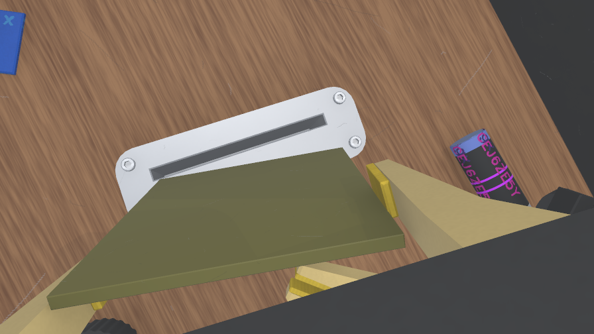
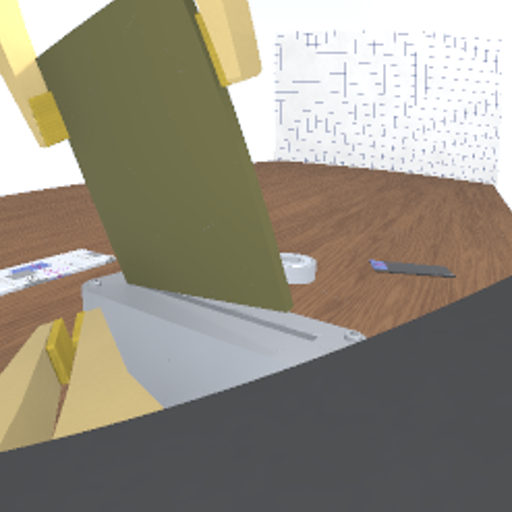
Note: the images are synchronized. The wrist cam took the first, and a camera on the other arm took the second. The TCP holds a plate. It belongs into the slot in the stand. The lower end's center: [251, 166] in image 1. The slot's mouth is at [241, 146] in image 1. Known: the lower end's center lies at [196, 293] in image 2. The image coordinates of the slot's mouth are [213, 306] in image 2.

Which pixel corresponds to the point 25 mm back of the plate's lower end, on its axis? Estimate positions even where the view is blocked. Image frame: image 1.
[247, 186]
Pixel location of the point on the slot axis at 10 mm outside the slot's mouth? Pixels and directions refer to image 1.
[241, 142]
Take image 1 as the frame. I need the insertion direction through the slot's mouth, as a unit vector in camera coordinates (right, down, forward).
[-0.15, 0.10, 0.98]
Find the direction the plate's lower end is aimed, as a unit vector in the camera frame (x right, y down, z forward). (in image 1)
[-0.05, -0.24, 0.97]
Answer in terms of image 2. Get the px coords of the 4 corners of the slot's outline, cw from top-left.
[130, 282], [138, 280], [318, 335], [311, 340]
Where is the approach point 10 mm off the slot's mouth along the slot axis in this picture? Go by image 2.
[214, 274]
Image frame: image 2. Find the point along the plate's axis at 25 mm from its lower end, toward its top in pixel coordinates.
[166, 213]
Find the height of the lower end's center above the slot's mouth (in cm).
0.65
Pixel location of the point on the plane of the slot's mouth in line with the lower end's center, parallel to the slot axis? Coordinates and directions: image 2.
[195, 315]
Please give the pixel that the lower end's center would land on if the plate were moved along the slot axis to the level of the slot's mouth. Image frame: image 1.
[251, 168]
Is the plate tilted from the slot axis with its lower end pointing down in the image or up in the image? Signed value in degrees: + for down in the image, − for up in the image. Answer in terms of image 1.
-20
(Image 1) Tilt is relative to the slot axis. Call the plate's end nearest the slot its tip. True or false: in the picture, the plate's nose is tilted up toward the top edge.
True
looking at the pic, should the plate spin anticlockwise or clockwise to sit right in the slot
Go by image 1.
anticlockwise
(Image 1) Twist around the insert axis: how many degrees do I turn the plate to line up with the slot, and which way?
8°, counterclockwise
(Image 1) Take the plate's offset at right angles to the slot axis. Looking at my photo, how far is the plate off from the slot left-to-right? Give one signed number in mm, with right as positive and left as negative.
+3.9 mm
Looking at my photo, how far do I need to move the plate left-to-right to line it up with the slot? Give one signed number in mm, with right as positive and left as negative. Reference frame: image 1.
-3.9 mm
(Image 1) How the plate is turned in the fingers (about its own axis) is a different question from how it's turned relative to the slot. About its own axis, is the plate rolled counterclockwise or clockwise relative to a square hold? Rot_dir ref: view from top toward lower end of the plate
clockwise
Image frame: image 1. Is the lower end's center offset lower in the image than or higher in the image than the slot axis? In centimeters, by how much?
0.86 cm lower
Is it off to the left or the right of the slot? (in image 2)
left
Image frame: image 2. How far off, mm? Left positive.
5.1 mm
